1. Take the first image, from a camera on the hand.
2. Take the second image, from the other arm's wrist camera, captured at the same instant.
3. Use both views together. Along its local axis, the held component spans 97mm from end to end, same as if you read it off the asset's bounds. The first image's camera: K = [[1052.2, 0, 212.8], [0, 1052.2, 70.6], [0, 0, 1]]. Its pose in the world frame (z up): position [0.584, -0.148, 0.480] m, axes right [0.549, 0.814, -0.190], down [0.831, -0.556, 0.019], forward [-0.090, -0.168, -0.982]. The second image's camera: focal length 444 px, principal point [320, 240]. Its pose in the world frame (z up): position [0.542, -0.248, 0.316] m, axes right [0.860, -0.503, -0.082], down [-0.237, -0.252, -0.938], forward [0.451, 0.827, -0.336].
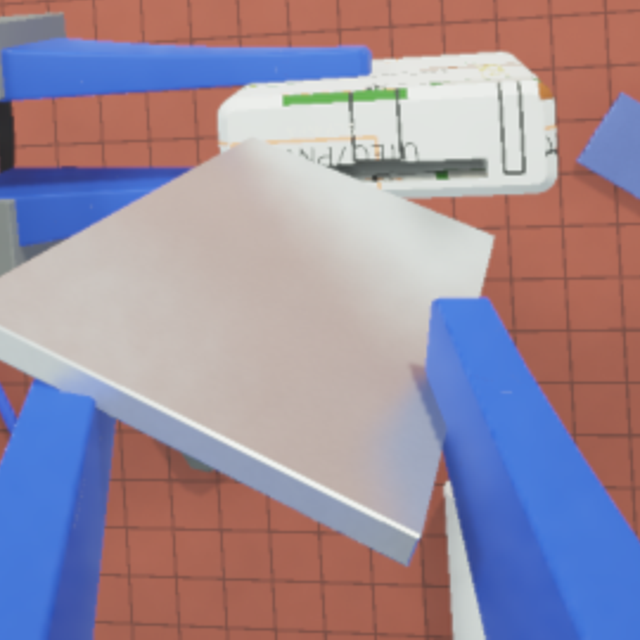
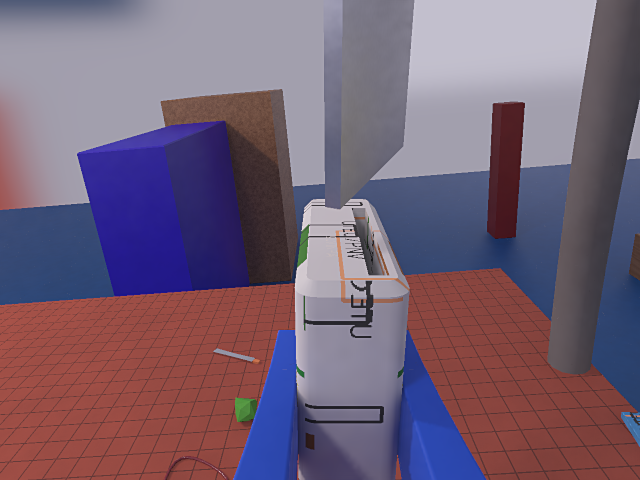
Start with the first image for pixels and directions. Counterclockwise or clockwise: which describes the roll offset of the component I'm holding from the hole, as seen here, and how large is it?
Clockwise, 24°.
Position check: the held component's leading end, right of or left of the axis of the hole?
right
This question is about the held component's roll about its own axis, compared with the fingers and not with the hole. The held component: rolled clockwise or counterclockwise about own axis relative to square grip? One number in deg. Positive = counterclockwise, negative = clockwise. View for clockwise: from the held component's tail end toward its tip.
-19
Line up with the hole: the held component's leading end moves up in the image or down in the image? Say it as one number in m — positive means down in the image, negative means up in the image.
-0.0005
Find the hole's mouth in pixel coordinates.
[362, 173]
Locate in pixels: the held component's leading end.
[366, 192]
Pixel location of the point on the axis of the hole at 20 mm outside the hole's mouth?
[357, 196]
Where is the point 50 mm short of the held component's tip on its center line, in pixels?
[297, 272]
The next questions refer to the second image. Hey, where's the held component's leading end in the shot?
[371, 171]
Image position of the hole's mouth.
[366, 234]
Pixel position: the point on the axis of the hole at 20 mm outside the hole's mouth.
[369, 146]
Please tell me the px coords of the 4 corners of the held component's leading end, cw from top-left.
[325, 207], [392, 145], [403, 146], [340, 210]
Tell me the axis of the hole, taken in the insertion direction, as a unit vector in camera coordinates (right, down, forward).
[0.00, 0.94, 0.34]
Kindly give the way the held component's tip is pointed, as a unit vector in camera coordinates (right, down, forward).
[0.01, 0.89, 0.46]
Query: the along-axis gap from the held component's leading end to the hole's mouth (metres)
0.0142 m
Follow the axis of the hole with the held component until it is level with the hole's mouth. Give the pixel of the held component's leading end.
[368, 233]
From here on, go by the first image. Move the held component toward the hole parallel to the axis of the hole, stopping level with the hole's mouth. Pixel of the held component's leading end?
[369, 176]
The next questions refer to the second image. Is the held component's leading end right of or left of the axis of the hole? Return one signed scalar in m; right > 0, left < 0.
0.0005
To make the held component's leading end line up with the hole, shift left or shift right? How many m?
left, 0.0005 m
